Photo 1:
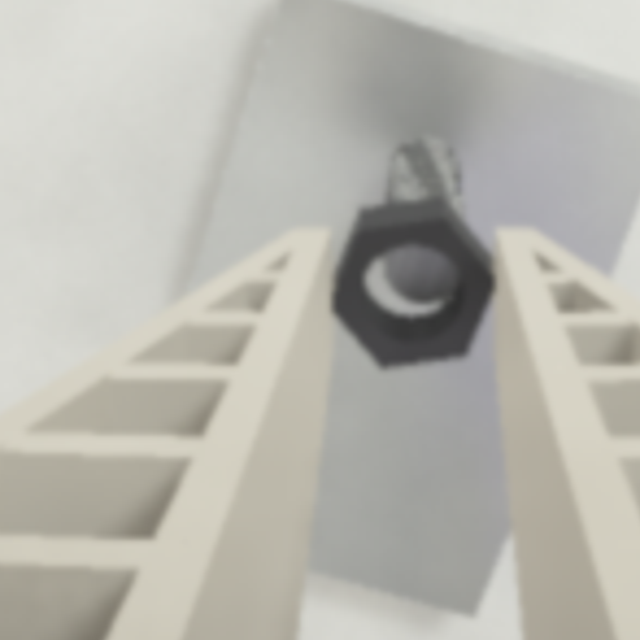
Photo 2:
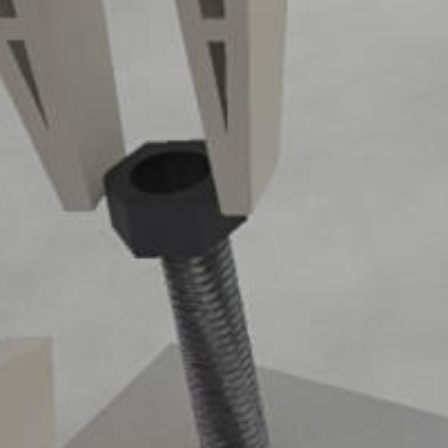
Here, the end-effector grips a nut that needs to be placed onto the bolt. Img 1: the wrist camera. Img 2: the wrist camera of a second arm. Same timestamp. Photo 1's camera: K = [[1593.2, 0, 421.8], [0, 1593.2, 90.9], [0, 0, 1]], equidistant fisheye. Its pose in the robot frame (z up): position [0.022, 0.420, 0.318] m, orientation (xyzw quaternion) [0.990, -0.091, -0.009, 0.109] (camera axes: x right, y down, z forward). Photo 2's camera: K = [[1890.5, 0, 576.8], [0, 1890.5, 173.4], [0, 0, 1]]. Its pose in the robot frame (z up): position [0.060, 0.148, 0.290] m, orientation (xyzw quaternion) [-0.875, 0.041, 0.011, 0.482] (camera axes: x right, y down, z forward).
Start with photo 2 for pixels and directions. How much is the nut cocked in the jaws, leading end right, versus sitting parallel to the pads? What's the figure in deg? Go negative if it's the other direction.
-1
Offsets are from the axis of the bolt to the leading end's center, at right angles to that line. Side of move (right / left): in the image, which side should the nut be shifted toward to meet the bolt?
Right
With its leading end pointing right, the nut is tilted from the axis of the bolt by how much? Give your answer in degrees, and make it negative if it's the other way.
-1
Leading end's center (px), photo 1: [412, 269]
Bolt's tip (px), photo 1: [425, 266]
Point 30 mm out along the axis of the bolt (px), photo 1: [426, 369]
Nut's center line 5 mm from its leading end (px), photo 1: [412, 284]
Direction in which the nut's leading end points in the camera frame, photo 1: [-0.02, -0.22, 0.98]
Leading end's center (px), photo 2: [180, 224]
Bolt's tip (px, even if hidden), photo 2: [191, 229]
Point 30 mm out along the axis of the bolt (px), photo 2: [151, 34]
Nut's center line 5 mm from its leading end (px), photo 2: [174, 193]
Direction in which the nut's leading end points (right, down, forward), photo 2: [0.04, 0.84, 0.54]
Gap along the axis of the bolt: 0.8 mm
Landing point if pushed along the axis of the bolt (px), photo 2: [181, 229]
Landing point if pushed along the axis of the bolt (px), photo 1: [412, 266]
